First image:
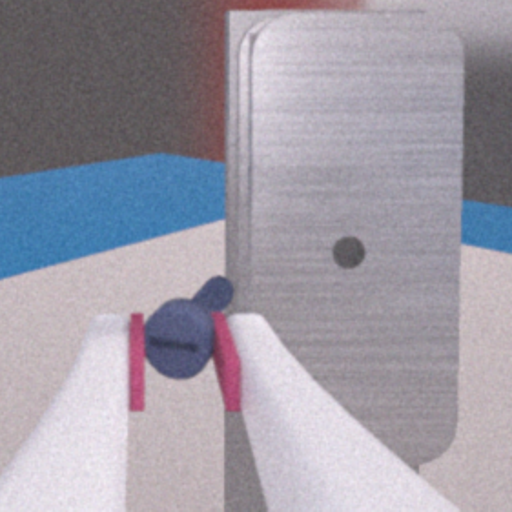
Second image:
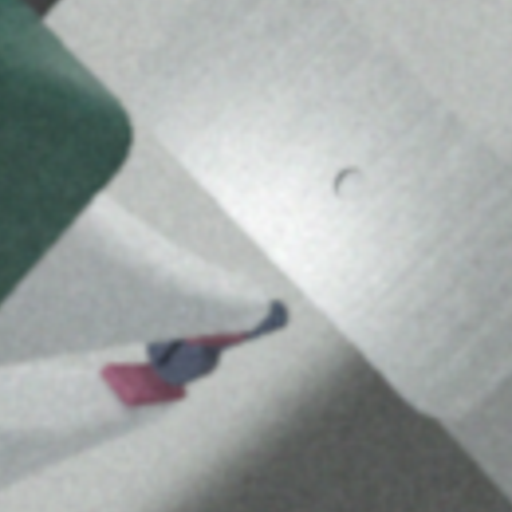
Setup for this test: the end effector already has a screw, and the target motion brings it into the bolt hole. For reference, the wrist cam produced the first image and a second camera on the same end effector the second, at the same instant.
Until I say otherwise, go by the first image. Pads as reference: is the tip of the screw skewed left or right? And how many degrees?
19° right
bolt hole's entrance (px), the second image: (351, 185)

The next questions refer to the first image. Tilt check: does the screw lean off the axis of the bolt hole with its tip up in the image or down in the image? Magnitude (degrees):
3° down

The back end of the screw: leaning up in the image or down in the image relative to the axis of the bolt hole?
up

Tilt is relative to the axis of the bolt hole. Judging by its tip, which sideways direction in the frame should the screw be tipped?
Left

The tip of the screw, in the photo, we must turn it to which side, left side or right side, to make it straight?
left
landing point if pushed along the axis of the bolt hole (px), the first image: (219, 288)
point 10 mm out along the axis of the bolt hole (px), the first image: (364, 268)
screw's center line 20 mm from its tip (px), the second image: (213, 336)
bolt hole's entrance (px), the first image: (348, 252)
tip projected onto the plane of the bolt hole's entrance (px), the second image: (278, 314)
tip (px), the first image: (219, 289)
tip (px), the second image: (276, 314)

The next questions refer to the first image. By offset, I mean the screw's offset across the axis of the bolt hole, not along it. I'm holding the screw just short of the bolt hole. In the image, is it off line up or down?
down

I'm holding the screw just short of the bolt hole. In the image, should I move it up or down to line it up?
up
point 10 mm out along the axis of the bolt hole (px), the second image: (339, 177)
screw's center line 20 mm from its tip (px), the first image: (193, 321)

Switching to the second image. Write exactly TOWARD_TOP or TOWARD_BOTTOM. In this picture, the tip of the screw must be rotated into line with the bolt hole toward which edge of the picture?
TOWARD_BOTTOM

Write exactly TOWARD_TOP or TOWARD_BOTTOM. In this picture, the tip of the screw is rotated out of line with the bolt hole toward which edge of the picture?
TOWARD_TOP

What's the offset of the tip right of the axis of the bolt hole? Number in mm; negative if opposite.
-13.5
